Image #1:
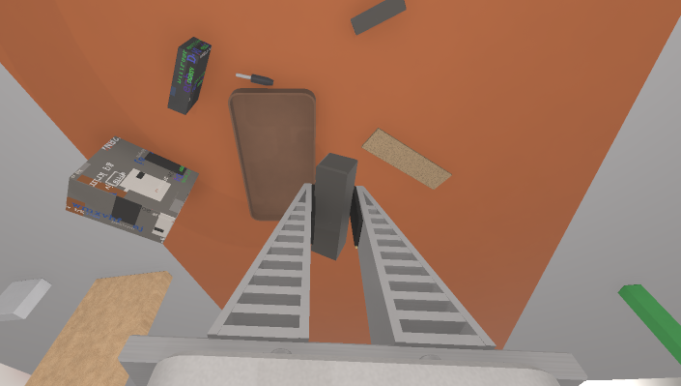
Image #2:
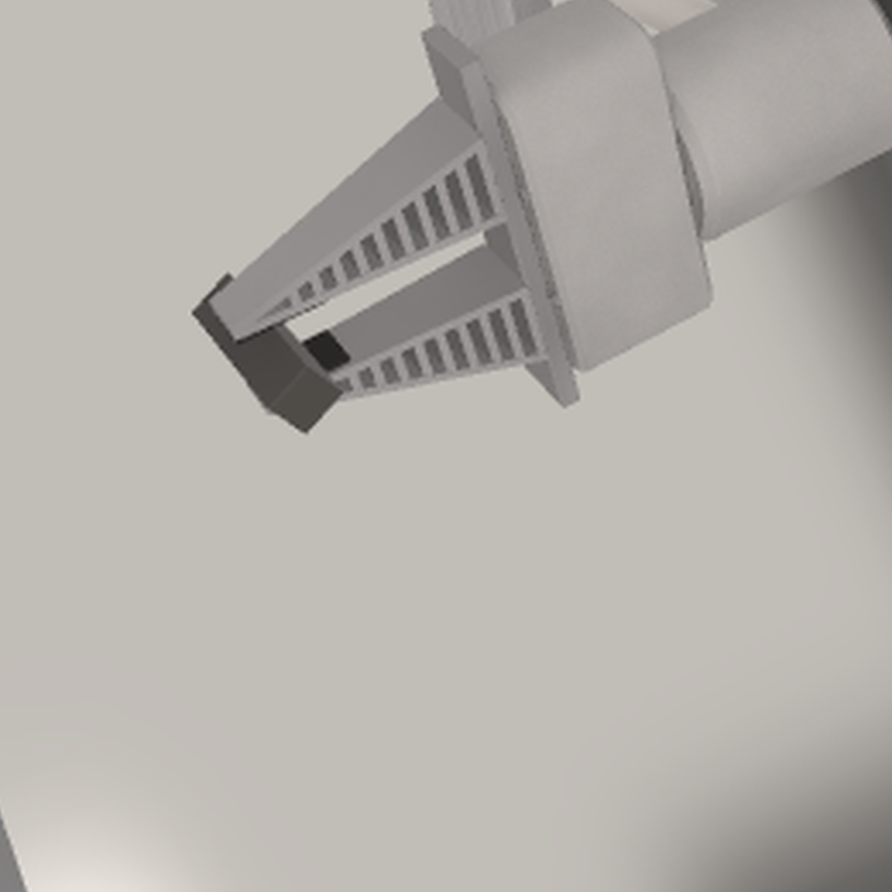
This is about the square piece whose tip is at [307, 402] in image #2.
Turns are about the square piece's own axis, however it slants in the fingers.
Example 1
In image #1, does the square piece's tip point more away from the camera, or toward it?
away
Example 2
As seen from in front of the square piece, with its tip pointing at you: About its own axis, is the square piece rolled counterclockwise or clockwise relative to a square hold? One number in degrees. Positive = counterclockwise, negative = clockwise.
25
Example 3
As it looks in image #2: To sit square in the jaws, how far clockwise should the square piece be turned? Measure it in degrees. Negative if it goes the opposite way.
25
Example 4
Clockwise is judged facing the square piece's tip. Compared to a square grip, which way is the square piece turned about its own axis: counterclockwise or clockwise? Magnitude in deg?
counterclockwise, 25°
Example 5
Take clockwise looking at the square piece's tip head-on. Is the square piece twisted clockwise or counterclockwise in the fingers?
counterclockwise
